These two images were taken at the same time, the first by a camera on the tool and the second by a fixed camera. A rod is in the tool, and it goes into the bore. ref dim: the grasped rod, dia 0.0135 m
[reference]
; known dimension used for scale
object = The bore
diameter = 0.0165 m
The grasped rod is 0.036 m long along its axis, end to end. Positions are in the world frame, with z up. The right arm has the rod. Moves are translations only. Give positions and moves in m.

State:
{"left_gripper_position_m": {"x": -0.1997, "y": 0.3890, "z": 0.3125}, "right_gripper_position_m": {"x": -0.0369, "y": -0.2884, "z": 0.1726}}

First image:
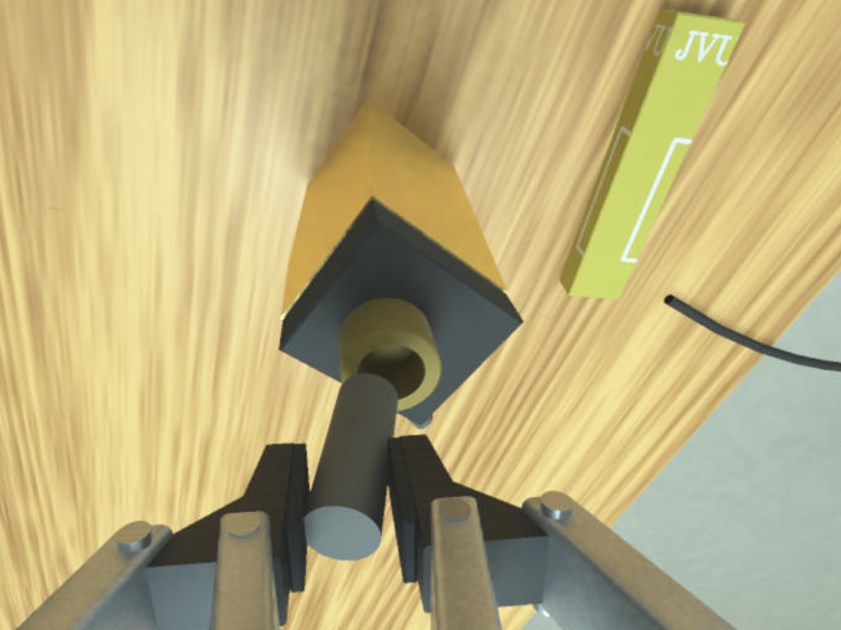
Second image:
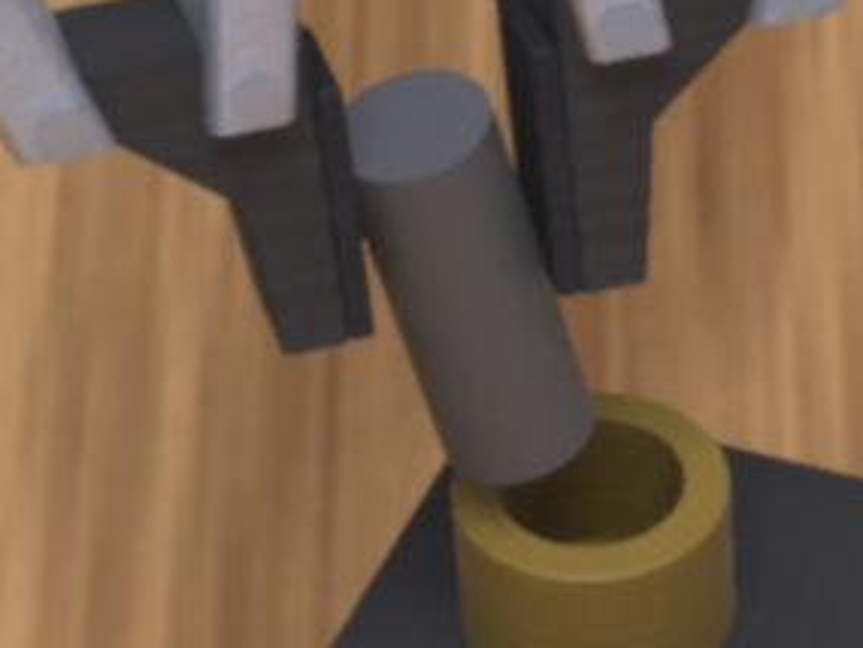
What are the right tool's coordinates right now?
{"x": -0.0369, "y": -0.2884, "z": 0.1726}
